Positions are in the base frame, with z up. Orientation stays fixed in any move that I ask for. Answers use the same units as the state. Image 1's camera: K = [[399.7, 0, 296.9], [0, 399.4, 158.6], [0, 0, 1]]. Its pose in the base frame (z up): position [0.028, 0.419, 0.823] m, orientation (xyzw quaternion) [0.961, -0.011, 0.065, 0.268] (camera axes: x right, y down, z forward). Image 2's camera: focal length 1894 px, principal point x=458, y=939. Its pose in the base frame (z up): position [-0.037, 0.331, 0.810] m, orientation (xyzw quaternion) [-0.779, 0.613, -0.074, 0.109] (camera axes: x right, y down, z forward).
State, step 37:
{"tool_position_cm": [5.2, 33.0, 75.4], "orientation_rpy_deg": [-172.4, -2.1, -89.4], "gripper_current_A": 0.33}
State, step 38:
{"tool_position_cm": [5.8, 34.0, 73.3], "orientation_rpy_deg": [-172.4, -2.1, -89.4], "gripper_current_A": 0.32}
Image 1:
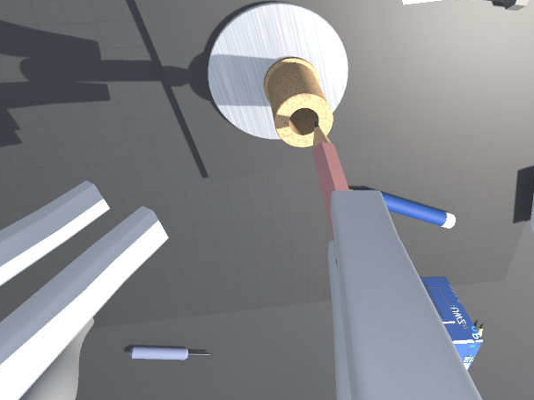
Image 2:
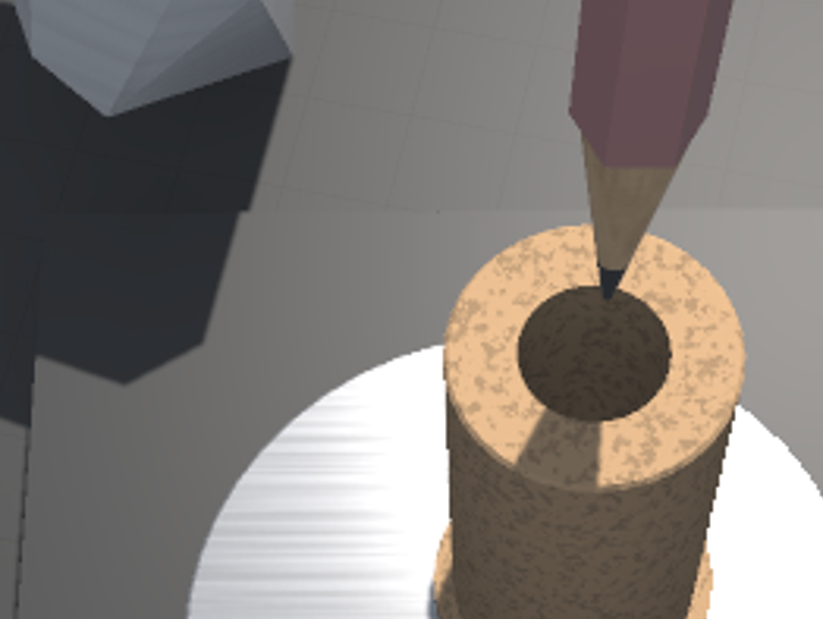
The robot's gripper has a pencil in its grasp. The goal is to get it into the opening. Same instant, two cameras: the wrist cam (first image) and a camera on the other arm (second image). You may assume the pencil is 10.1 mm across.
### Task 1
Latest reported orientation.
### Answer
[-172.4, -2.1, -89.4]
